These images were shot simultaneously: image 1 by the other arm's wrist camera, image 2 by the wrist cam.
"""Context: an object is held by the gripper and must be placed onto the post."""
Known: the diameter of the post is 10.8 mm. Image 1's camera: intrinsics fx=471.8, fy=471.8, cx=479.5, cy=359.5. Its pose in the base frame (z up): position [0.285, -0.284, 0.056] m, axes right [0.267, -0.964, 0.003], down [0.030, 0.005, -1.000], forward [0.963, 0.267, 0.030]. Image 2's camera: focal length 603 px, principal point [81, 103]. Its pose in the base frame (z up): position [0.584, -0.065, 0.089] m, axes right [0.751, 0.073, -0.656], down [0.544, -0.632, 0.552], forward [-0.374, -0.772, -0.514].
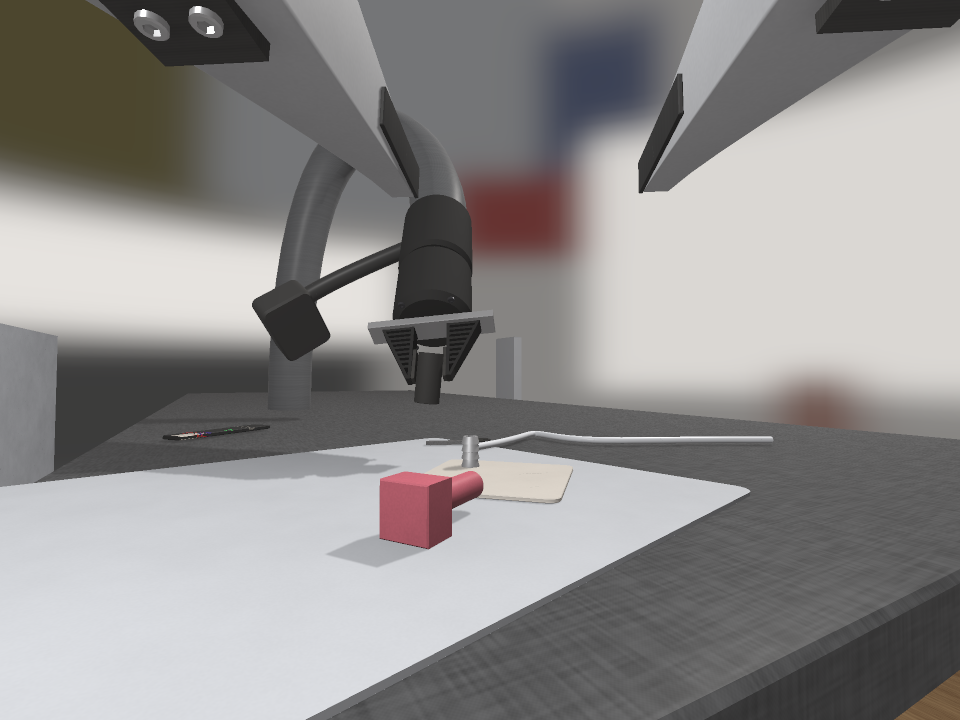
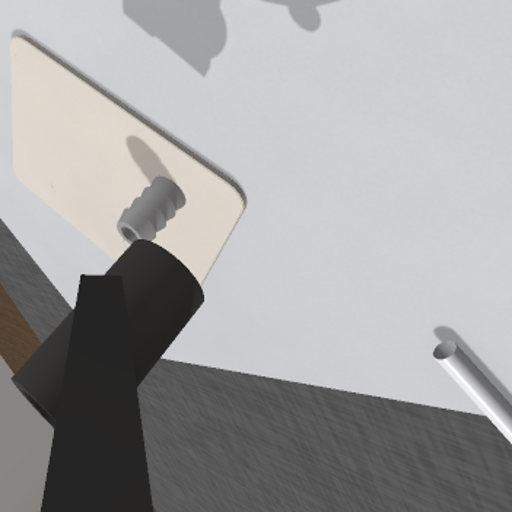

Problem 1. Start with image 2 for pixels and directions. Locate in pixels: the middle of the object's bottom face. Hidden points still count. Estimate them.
[168, 271]
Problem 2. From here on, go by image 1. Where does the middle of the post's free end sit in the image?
[470, 436]
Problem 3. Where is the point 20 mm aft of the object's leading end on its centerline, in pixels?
[429, 372]
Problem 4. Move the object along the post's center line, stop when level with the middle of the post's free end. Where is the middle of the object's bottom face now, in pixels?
[426, 430]
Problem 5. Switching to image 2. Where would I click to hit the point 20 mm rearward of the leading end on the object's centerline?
[97, 356]
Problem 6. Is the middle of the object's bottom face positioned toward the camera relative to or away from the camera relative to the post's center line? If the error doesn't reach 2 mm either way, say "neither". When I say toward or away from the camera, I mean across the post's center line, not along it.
toward
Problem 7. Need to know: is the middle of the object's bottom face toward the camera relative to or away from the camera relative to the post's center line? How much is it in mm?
37.5 mm toward
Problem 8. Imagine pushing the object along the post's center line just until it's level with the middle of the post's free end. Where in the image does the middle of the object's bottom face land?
[220, 208]
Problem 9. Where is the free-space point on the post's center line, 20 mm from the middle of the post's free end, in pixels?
[77, 290]
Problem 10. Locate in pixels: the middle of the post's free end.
[129, 234]
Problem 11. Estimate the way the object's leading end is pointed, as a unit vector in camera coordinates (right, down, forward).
[0.67, -0.61, 0.43]
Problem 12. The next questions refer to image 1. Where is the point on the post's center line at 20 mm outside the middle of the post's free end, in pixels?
[470, 402]
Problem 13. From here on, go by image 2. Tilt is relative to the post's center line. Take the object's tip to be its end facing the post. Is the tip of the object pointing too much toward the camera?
Yes
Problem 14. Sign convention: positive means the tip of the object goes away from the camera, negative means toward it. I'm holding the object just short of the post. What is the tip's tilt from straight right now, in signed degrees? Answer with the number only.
-6
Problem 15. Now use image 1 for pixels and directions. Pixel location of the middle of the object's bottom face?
[426, 402]
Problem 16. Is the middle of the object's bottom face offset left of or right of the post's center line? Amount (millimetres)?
27.2 mm left
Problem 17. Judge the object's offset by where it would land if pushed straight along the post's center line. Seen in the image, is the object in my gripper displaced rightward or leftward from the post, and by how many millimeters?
Leftward, 27.2 mm
